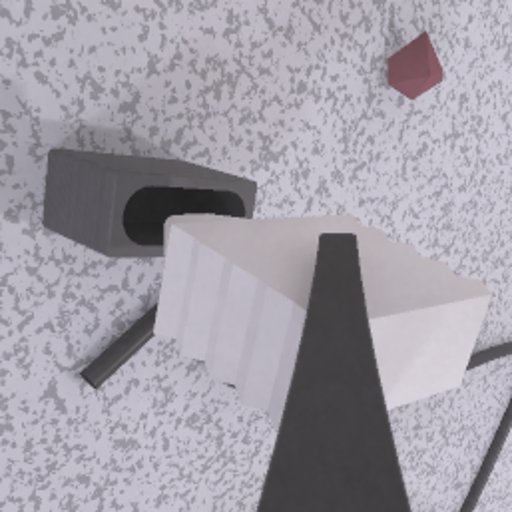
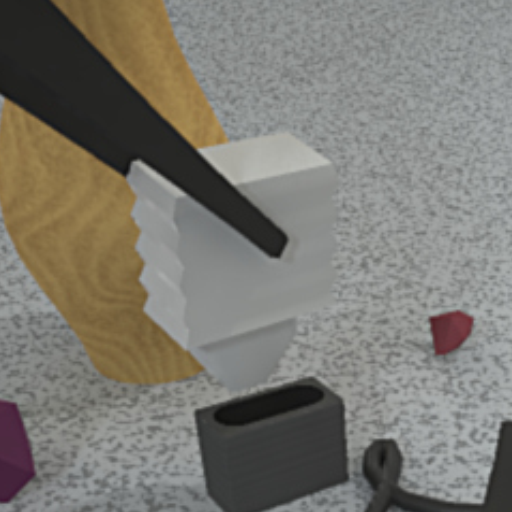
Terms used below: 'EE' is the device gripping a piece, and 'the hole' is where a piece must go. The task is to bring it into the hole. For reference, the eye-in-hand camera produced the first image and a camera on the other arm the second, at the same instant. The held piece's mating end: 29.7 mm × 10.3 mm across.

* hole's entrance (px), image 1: (188, 217)
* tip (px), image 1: (189, 224)
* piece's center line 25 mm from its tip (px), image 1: (270, 275)
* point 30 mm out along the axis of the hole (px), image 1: (286, 253)
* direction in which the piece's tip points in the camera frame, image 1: [-0.69, -0.44, 0.58]
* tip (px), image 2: (247, 383)
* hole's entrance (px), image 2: (269, 404)
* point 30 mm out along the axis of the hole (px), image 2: (257, 296)
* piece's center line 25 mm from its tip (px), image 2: (242, 296)
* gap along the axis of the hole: 8 mm
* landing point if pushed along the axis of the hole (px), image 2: (250, 410)
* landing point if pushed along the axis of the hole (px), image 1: (166, 215)
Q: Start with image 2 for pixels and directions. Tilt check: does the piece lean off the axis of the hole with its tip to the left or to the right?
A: left
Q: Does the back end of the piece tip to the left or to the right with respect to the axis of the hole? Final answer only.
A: right
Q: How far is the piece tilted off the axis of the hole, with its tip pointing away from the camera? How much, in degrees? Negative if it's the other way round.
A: 8
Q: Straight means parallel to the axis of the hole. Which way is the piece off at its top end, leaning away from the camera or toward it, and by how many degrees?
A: Toward the camera, 8°
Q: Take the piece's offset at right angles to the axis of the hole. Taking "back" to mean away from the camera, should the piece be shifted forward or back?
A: back
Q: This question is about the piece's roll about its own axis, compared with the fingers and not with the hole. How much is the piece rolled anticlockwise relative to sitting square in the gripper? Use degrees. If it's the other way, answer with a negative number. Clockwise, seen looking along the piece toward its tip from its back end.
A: -11
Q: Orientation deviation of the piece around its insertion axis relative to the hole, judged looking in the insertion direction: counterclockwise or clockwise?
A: counterclockwise
